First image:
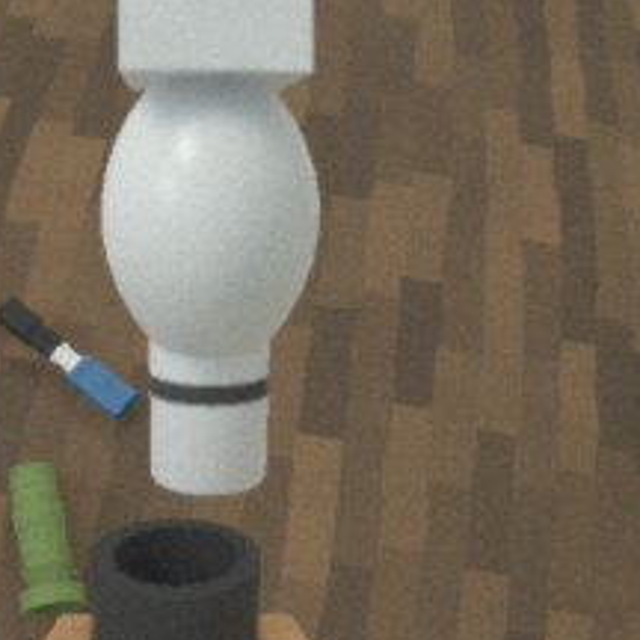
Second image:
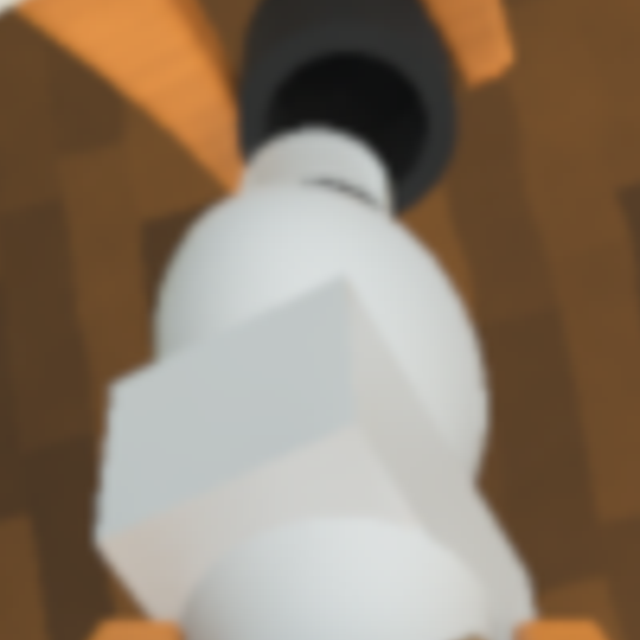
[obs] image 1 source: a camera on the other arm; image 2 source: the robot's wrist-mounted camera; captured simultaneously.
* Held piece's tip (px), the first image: (208, 475)
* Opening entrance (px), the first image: (175, 554)
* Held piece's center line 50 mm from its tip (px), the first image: (210, 79)
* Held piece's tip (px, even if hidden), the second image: (313, 195)
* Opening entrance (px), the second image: (346, 127)
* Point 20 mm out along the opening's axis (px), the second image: (349, 206)
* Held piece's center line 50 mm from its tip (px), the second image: (327, 485)
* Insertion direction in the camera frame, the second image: [-0.01, -0.53, 0.85]
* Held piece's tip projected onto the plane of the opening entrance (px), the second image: (313, 152)
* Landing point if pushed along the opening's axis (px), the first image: (207, 551)

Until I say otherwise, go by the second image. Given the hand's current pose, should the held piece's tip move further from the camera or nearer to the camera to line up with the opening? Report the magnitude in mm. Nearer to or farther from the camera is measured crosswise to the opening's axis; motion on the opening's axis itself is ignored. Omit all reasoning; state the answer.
Nearer, 2.8 mm

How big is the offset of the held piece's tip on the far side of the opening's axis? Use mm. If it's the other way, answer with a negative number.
2.8

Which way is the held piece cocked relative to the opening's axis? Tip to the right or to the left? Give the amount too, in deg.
Left, 1 degree

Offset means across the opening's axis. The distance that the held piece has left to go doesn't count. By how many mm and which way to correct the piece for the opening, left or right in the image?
3.4 mm right

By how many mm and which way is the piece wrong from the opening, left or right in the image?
3.4 mm left

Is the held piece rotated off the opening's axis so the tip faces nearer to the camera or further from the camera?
Nearer

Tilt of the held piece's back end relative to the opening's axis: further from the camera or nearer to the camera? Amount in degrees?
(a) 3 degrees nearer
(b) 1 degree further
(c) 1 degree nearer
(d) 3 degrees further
d

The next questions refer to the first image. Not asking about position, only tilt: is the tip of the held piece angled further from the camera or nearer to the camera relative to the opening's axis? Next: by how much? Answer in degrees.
Nearer, 3 degrees

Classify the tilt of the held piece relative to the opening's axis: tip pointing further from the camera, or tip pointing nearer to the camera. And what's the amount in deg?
Nearer, 3 degrees
